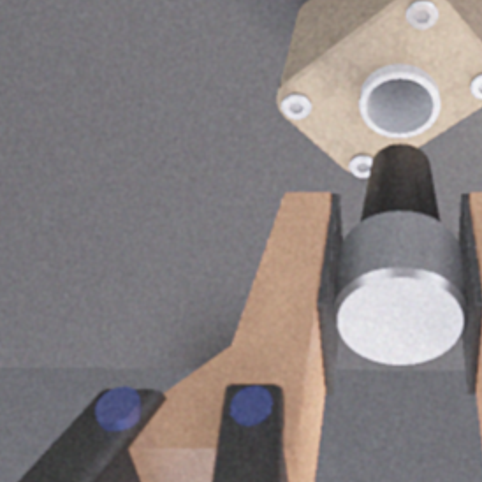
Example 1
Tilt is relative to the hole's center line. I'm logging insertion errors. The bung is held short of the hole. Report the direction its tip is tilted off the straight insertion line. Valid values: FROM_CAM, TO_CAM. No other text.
FROM_CAM
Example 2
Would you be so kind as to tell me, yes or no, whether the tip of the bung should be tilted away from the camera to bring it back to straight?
No
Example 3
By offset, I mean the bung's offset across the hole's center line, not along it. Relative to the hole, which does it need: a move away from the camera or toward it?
toward
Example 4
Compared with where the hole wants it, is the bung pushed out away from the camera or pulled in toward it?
Pushed out
